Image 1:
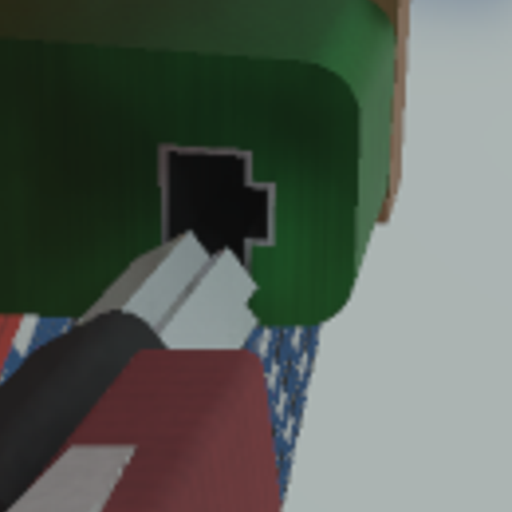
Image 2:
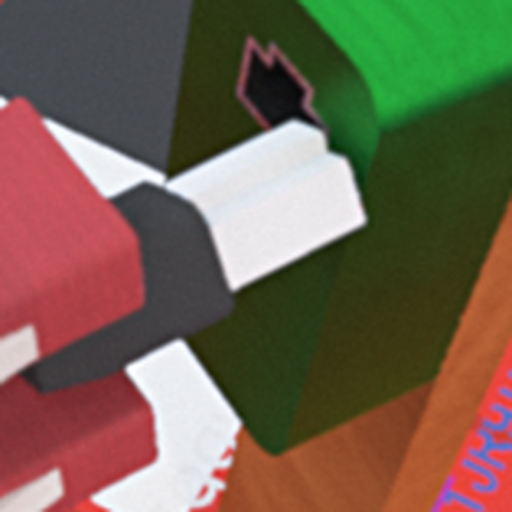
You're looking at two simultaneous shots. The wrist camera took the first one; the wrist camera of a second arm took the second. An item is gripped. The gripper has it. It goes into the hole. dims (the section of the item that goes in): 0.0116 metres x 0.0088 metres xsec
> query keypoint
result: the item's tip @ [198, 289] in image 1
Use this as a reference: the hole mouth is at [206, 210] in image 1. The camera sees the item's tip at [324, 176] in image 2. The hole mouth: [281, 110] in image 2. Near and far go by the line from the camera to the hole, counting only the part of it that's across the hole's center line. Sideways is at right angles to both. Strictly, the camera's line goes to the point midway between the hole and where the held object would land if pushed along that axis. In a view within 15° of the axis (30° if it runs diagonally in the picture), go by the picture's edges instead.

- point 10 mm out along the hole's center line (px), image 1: [170, 265]
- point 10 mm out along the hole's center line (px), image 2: [195, 146]
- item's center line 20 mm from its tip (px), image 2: [144, 266]
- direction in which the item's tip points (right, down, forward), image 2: [0.88, -0.42, 0.22]
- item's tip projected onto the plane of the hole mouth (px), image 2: [330, 173]
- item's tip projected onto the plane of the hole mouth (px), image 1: [200, 285]
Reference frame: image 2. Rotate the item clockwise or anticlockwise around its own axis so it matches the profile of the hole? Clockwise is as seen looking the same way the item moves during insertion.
clockwise
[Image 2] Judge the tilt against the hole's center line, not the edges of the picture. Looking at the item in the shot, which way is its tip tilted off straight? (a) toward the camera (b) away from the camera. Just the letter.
a
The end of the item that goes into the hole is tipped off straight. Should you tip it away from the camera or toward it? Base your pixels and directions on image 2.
away
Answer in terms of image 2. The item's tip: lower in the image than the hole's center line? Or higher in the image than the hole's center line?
lower
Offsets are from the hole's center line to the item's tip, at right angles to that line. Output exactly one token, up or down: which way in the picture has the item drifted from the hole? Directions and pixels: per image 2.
down
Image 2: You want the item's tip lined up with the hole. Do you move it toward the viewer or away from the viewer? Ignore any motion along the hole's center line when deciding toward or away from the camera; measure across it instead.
away
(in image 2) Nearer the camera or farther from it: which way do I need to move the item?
Farther from it.
